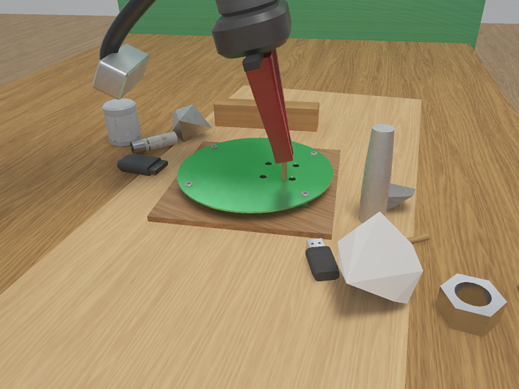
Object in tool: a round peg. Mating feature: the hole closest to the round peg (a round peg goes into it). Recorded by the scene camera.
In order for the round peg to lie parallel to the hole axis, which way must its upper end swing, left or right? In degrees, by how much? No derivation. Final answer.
0°

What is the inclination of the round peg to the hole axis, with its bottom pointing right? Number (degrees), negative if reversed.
0

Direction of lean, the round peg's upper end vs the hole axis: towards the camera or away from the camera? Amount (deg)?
Unclear from this view: probably between 5° towards and 25° away. A closer look or another angle would help.

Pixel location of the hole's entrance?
(292, 178)

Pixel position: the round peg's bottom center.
(284, 178)

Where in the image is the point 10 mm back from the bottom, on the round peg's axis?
(284, 168)

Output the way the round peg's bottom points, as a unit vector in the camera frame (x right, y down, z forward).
[0.02, 0.88, 0.48]

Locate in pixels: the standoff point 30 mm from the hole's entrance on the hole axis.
(292, 148)

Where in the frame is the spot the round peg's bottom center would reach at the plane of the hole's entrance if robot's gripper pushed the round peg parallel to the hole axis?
(284, 178)

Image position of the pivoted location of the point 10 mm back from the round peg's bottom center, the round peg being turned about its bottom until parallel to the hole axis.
(284, 168)

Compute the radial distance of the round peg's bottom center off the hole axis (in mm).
7.1
